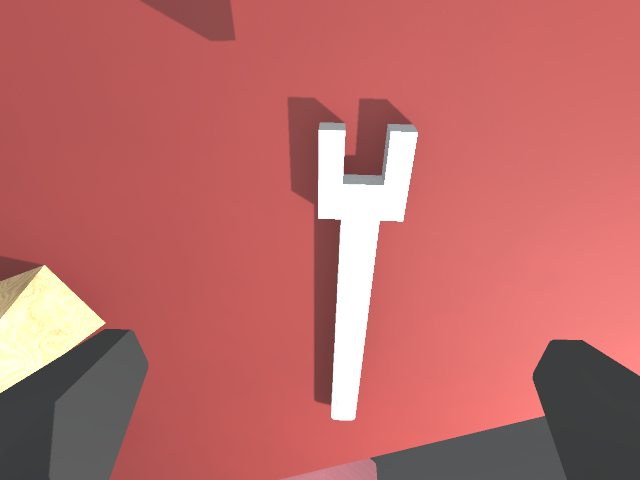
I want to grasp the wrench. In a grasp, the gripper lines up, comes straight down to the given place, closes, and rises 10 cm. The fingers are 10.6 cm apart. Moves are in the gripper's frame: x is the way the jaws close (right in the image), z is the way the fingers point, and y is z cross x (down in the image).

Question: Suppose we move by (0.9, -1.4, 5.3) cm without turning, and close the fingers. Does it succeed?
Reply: No.

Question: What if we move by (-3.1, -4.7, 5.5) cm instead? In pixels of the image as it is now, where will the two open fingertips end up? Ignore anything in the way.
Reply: (86, 117) and (408, 115)

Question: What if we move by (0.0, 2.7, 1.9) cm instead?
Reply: (188, 352) and (487, 360)

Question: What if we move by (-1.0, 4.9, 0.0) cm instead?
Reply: (156, 437) and (462, 448)

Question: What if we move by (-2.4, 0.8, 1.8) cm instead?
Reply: (104, 316) and (428, 323)
